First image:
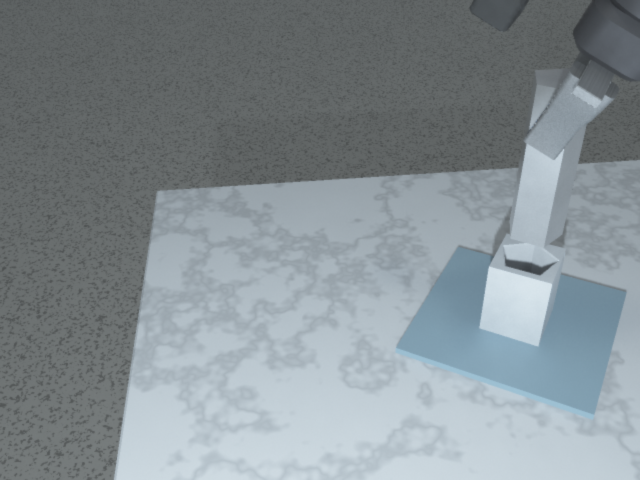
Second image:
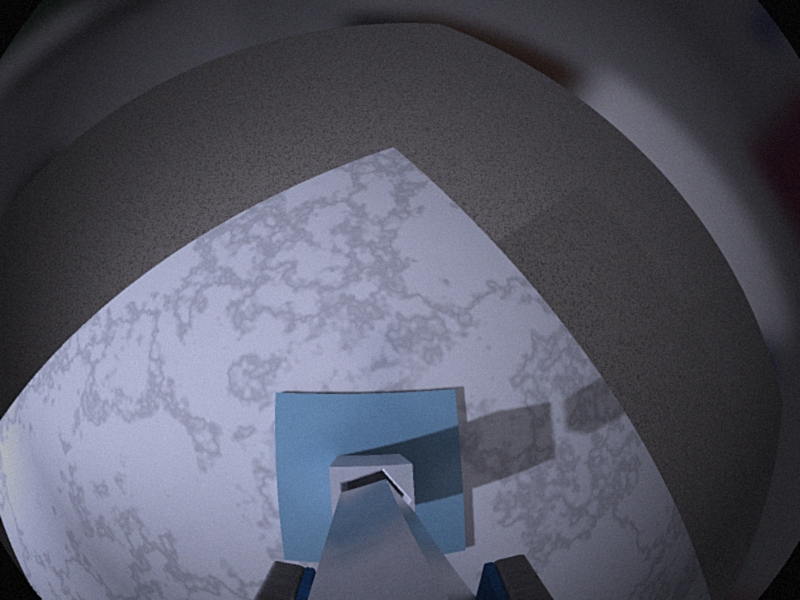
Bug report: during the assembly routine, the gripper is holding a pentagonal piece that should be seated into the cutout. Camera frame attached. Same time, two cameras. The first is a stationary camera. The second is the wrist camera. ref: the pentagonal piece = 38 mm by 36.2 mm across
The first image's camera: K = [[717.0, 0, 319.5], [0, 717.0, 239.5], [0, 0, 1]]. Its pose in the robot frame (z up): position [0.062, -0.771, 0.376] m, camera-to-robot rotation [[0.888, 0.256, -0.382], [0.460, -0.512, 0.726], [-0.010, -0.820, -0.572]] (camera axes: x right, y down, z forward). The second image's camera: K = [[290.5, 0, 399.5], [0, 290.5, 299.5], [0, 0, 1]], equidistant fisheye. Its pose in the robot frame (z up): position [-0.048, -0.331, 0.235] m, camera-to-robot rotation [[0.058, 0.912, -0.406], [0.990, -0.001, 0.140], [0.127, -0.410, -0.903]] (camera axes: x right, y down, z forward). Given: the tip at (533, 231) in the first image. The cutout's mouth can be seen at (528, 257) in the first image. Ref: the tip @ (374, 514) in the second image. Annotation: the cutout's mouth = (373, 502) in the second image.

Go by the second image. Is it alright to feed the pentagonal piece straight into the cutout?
Yes. It's lined up and straight, so slide it straight in.
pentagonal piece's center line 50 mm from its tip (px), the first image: (545, 170)
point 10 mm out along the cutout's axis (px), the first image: (530, 246)
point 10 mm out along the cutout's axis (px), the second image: (373, 507)
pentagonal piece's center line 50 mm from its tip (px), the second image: (381, 555)
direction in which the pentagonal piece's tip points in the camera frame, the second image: [-0.13, 0.41, 0.90]
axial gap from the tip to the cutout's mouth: 23.1 mm
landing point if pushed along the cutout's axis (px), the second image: (372, 502)
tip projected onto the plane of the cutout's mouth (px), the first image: (528, 257)
